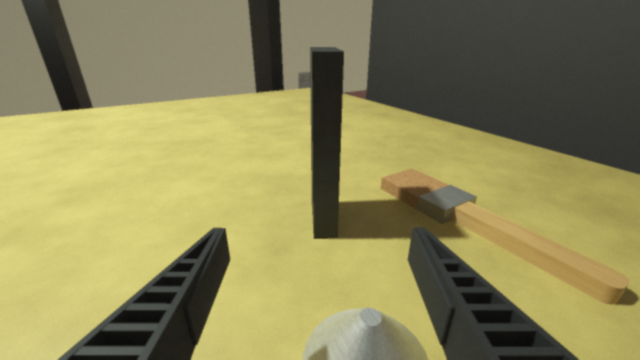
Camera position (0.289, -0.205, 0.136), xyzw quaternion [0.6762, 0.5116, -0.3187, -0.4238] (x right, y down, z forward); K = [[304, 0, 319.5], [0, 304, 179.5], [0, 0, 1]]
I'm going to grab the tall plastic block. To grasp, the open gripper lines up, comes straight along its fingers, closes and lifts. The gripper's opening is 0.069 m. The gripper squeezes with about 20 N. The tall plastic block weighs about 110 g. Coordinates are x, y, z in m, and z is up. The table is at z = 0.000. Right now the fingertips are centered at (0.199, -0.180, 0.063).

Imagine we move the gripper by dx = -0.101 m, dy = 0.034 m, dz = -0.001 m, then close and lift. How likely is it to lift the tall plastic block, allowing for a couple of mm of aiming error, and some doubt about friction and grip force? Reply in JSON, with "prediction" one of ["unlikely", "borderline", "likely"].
{"prediction": "likely"}

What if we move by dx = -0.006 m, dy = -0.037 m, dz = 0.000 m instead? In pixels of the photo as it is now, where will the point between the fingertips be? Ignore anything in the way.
(218, 250)

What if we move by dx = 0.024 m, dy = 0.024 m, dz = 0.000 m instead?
(407, 274)

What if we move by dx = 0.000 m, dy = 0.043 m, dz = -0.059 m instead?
(401, 324)
